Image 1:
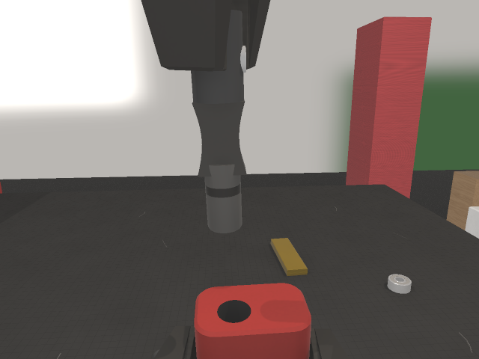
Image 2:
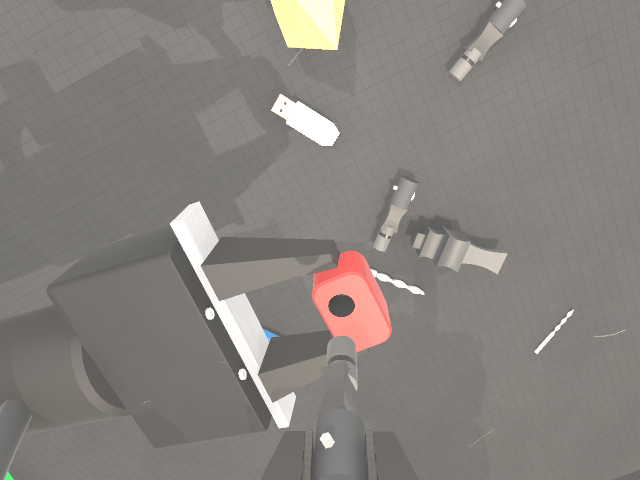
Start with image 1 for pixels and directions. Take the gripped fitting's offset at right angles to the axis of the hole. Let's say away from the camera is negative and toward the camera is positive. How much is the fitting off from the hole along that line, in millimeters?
-0.7 mm

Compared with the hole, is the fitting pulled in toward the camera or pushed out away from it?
Pushed out

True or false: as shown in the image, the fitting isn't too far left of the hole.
False
